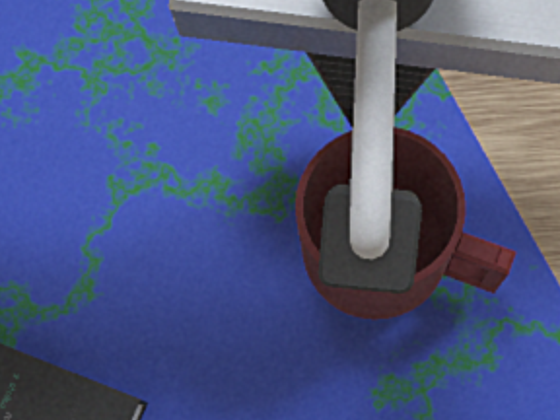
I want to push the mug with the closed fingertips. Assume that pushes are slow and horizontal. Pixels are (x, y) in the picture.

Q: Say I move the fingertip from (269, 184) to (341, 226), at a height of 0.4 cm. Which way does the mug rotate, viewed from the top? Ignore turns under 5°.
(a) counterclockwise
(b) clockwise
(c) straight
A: c
